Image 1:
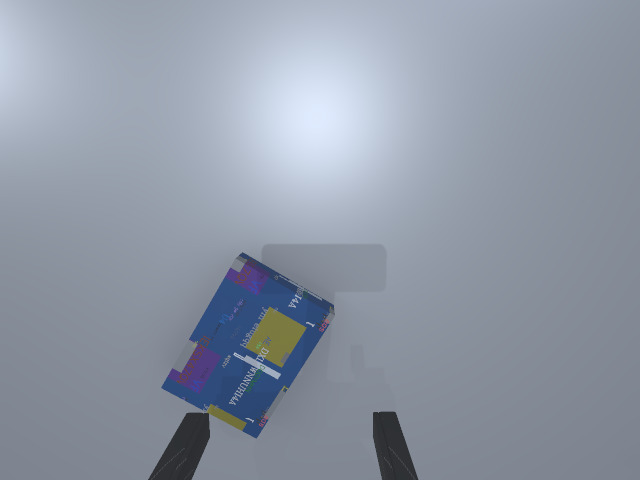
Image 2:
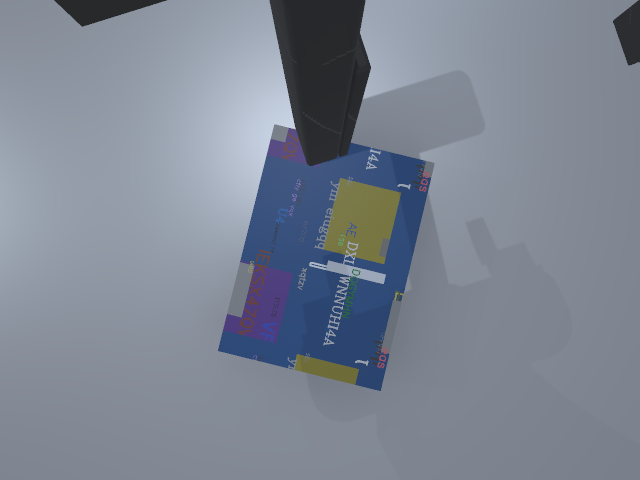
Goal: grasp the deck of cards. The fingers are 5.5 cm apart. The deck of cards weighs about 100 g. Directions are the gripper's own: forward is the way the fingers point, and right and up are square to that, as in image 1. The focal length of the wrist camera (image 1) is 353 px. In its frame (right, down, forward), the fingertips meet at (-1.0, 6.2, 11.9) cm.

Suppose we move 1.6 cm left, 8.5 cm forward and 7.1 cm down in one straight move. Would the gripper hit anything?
No
